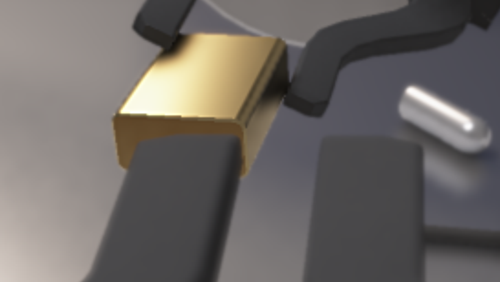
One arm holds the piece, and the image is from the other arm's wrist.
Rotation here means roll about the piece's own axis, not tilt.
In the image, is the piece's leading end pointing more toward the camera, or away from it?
Toward
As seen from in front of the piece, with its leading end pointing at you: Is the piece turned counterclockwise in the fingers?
Yes
